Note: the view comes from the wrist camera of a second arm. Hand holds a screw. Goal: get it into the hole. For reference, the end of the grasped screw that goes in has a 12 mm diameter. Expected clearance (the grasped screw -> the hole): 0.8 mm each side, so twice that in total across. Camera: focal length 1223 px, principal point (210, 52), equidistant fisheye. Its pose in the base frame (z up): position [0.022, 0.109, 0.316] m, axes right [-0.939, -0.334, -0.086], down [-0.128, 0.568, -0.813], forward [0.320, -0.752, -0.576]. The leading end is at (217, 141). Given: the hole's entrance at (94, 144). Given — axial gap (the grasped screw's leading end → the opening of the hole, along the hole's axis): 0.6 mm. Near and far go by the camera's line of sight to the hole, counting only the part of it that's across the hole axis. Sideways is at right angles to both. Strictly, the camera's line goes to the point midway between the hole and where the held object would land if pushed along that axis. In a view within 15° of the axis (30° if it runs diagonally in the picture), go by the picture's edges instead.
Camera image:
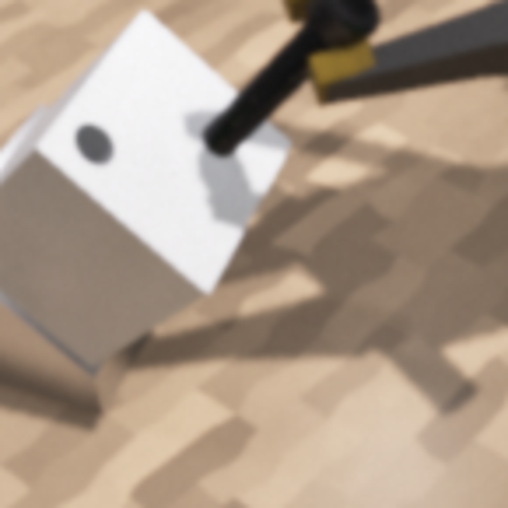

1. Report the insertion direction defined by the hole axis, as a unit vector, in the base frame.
[0.67, -0.04, -0.74]
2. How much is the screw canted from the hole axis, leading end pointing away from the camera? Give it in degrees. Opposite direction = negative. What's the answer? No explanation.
2
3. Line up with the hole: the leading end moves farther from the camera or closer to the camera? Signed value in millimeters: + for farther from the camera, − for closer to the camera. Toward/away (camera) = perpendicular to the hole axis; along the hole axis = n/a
-37.0
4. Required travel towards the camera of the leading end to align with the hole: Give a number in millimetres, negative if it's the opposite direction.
37.0
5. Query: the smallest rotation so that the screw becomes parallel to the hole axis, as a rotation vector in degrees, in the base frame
[0, -5, 0]
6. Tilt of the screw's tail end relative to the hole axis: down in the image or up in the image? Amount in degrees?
5° up
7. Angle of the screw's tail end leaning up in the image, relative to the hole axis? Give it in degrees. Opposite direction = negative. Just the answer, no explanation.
5
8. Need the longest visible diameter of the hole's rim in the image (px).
49
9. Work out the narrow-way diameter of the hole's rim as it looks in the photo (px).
37
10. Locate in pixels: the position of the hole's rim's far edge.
(108, 133)
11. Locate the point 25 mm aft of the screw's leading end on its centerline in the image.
(260, 98)
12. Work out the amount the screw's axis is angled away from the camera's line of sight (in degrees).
44
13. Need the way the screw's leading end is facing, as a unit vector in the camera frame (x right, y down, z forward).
[-0.48, 0.54, 0.69]
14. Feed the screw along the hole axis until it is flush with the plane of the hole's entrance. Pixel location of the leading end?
(216, 142)
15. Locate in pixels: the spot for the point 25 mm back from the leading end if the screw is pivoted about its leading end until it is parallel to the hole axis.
(266, 102)
